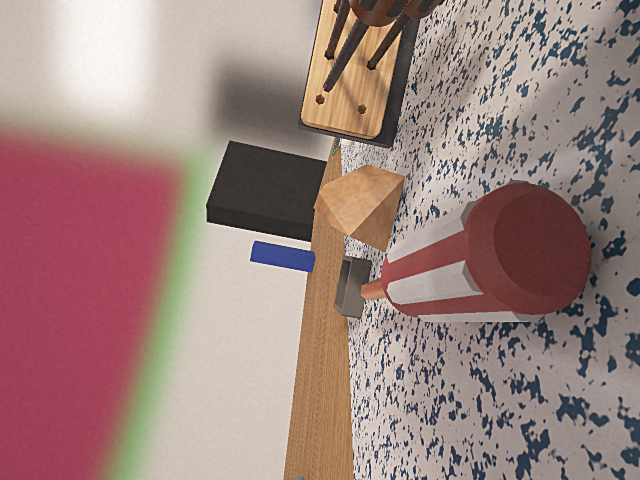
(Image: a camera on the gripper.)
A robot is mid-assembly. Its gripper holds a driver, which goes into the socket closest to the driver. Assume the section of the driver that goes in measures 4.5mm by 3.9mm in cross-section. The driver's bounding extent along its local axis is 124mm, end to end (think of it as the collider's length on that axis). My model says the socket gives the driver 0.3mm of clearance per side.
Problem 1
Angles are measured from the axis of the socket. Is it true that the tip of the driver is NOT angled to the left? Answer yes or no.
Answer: no
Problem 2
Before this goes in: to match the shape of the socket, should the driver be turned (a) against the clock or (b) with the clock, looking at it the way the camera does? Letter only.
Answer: b
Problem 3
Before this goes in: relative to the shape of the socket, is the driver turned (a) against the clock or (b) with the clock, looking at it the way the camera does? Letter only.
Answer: a
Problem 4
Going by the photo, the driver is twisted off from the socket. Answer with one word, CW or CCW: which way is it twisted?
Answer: CCW
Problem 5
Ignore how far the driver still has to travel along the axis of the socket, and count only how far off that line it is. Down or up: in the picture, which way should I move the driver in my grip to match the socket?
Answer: up
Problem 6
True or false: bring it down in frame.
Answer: False
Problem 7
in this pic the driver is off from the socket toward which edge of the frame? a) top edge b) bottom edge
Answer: b
